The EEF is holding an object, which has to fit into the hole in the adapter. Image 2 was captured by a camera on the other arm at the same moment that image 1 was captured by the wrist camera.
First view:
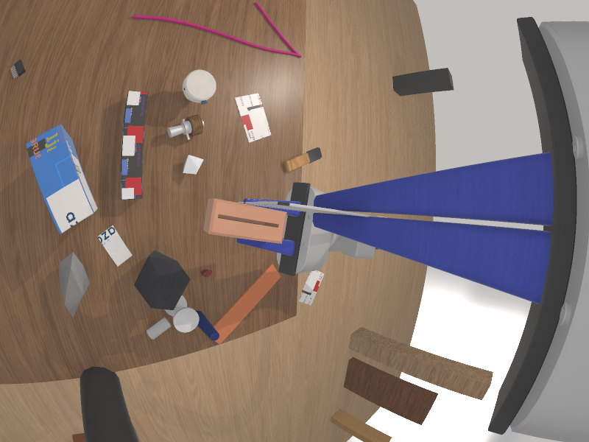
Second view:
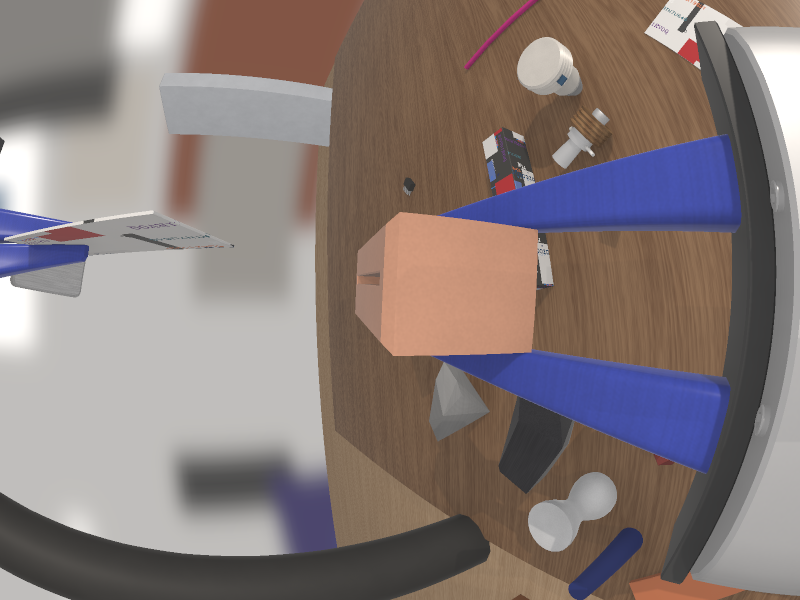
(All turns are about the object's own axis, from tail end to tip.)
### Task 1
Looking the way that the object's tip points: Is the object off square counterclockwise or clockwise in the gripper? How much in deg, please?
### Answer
Clockwise, 4 degrees
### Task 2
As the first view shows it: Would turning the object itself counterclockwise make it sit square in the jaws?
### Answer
Yes
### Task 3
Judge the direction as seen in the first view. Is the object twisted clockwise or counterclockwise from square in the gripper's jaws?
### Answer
Clockwise
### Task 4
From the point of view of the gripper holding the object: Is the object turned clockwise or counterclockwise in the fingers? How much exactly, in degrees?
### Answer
Clockwise, 4 degrees
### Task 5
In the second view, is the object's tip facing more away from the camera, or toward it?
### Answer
Toward
